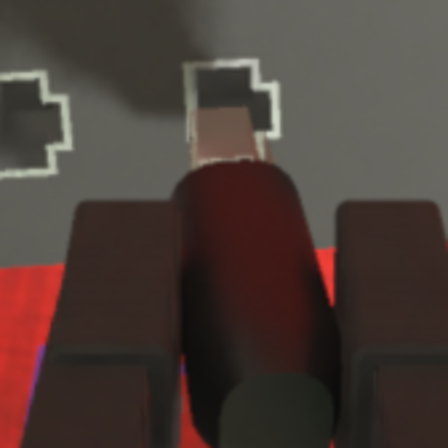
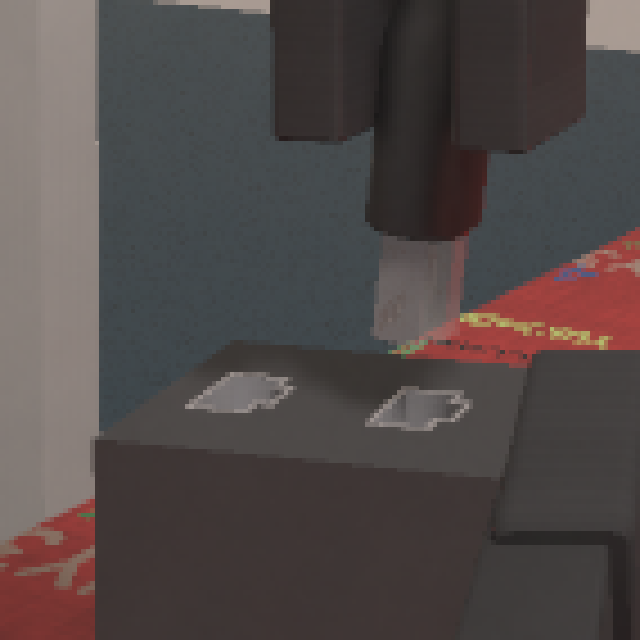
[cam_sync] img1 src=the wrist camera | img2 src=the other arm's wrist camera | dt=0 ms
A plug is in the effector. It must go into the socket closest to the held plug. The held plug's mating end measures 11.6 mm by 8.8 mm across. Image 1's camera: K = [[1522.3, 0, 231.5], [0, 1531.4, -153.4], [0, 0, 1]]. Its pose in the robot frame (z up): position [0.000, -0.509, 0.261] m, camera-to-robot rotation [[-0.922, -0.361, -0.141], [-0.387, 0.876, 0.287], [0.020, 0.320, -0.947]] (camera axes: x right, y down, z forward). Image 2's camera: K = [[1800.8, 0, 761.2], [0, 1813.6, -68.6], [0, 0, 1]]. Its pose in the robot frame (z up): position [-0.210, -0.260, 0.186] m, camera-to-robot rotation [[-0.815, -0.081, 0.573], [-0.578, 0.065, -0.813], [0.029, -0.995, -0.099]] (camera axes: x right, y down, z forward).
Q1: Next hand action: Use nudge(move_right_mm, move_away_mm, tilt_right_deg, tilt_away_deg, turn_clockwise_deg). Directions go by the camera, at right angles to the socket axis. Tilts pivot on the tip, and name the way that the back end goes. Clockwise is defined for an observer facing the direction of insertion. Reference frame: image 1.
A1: nudge(0.8, 0.7, -6, 0, -3)
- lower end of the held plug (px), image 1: [218, 152]
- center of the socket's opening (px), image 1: [224, 112]
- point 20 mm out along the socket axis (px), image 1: [226, 202]
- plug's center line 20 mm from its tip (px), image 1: [239, 250]
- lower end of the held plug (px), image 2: [412, 331]
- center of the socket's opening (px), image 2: [415, 408]
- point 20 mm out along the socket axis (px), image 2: [416, 263]
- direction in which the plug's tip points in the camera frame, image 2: [-0.12, 0.99, 0.12]
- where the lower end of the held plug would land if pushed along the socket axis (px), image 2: [411, 406]
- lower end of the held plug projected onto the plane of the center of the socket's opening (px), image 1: [217, 108]
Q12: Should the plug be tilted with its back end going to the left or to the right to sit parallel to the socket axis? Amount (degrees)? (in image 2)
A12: 5° left
